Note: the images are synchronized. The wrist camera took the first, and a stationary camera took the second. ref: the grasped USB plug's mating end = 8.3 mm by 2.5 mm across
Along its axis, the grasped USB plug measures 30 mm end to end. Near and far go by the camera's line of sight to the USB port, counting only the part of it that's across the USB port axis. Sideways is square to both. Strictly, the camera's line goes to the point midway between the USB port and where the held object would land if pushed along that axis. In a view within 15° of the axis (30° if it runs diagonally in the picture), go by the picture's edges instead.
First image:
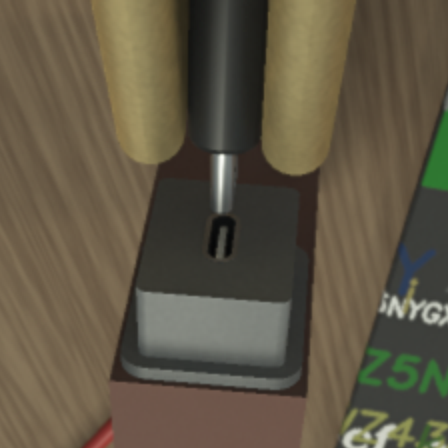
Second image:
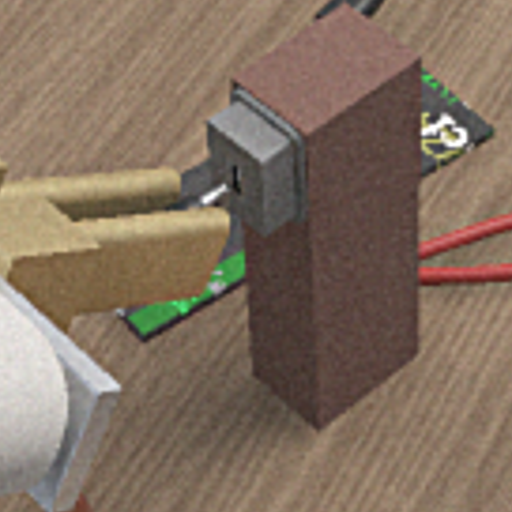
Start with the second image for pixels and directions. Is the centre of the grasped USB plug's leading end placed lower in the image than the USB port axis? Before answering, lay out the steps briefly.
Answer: Tip at (226, 198), USB port at (236, 179)
Gap along the axis ≈ 3.0 mm
Pushed straight in, it lands at (237, 190)
Its miss has a component of 10.1 px down in the image
Scale that way ≈ 5.02 px/mm
Offset = 10.1 / 5.02 = 2.0 mm
Answer: Yes
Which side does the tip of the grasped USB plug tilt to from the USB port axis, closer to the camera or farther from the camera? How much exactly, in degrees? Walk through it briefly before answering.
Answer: Tip at (226, 198)
10 mm back along its center line: (188, 224)
If it were straight, that would be at (188, 224)
The difference has a component of 0.0 px farther from the camera
At about 2.01 px/mm, that's 0.0 / 2.01 = 0.0 mm
Its back end leans asin(0.0 / 10) = 0° that way
Answer: 0°
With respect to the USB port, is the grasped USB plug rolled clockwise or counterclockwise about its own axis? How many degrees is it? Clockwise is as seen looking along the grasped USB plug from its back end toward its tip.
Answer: 0°
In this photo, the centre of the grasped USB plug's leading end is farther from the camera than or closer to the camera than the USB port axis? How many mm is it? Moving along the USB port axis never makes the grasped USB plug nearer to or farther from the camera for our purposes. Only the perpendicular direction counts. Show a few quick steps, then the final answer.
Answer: The second image: tip at (226, 198), USB port at (236, 179)
The first image: tip at (223, 194), USB port at (221, 237)
Let g be the gap along the axis, d the offset away from the second image's camera, and s the offset downward in the second image
s ≈ 2.0 mm
In the second image it looks 3.8 mm out along the axis: 0.91 g + 0.42 d = 3.8
In the first image it looks 0.0 mm across the axis (right is positive): 0.64 d - 0.77 s = 0.0
Solving: g = 3.1 mm, d = 2.4 mm
Answer: Farther, 2.4 mm
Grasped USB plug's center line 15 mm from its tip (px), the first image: (229, 40)
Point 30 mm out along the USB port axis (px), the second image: (119, 259)
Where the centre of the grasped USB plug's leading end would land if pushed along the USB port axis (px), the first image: (222, 221)
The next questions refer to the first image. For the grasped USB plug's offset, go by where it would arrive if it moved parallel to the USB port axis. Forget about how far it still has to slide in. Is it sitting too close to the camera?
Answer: No
